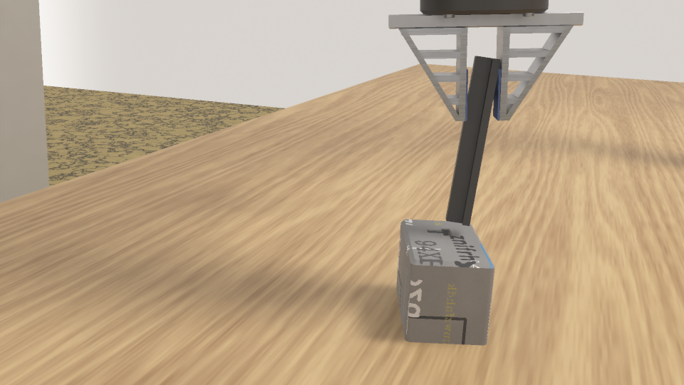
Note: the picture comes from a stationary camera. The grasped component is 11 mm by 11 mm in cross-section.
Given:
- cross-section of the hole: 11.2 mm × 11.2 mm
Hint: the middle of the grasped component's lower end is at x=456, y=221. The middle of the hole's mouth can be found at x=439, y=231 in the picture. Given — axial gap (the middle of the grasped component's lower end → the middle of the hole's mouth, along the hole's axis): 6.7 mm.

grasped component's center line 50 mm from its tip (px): x=475, y=119
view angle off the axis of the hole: 73 degrees
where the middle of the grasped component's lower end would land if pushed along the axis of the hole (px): x=455, y=235

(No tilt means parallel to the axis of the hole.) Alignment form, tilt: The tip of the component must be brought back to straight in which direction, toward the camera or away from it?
The tip must be brought back 4° away from the camera.

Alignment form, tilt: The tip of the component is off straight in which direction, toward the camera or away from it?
The tip is off straight by 4° toward the camera.

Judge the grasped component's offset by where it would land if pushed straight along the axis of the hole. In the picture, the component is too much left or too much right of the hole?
Too much right

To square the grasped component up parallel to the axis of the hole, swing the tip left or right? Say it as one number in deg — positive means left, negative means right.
-5

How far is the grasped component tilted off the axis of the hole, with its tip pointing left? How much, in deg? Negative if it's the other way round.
+5

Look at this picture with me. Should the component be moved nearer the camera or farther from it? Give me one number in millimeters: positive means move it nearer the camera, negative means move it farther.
-3 mm

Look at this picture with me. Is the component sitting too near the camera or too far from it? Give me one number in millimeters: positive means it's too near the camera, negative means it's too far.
+3 mm
